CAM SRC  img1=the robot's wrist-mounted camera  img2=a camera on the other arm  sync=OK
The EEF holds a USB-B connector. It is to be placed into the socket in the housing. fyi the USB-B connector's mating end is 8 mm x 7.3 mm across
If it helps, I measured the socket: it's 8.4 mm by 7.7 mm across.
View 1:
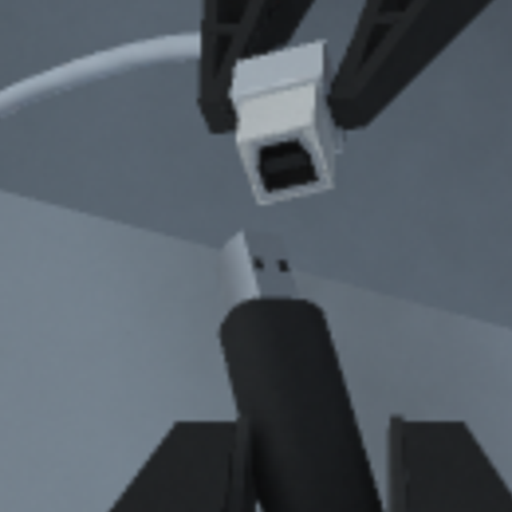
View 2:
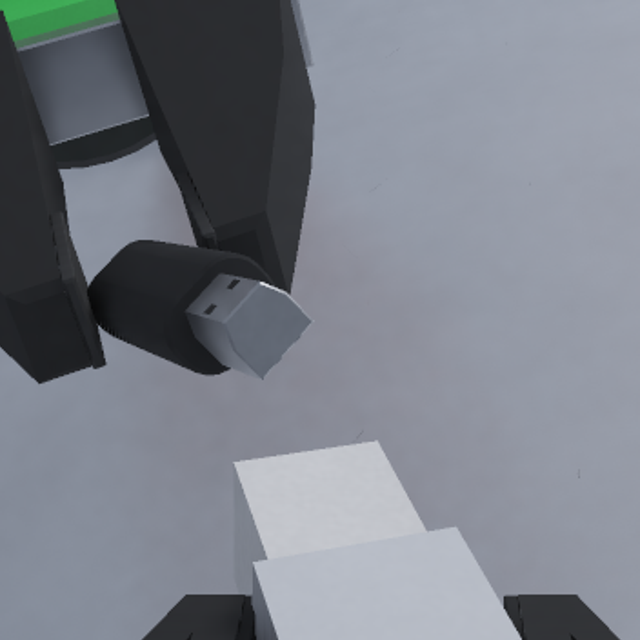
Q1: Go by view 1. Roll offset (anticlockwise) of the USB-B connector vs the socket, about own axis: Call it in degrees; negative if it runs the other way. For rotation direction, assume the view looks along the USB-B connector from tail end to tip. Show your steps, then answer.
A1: Across its tip, its midline runs from (223, 246) to (278, 251)
Matched to the socket, that would run from (222, 258) to (279, 239)
So it's rolled about 38° clockwise
Final answer: -38

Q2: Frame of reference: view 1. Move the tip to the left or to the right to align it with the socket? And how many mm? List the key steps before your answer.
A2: Tip at (251, 249), socket at (285, 165)
Gap along the axis ≈ 25.5 mm
Pushed straight in, it lands at (263, 154)
Its miss has a component of 23.0 px to the left
Scale that way ≈ 6.72 px/mm
Offset = 23.0 / 6.72 = 3.4 mm
Final answer: 3.4 mm right

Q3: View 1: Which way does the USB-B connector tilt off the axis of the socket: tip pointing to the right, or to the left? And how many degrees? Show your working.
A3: Tip at (251, 249)
30 mm back along its center line: (303, 441)
If it were straight, that would be at (232, 396)
The difference has a component of 76.7 px to the right
At about 8.64 px/mm, that's 76.7 / 8.64 = 8.9 mm
Its tail end leans asin(8.9 / 30) = 17° that way, so its tip points to the left
Final answer: 17 degrees left

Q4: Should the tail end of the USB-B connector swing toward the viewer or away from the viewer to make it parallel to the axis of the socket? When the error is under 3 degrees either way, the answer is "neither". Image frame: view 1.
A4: toward

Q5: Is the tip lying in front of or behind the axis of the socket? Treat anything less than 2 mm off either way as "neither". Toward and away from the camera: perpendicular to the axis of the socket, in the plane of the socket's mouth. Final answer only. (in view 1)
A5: neither

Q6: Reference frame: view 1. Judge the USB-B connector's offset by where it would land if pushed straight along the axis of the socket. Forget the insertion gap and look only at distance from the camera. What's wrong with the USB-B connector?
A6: Too close to the camera.
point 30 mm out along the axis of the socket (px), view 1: (274, 280)
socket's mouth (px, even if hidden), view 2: (305, 508)
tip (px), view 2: (265, 326)
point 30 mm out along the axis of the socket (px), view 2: (230, 330)
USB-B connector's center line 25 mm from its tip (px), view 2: (185, 303)
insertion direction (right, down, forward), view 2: [0.31, 0.38, -0.87]
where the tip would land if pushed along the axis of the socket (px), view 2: (337, 477)

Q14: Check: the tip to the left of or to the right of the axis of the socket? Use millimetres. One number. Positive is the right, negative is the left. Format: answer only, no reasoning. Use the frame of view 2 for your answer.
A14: +3.4

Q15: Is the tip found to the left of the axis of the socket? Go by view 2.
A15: no
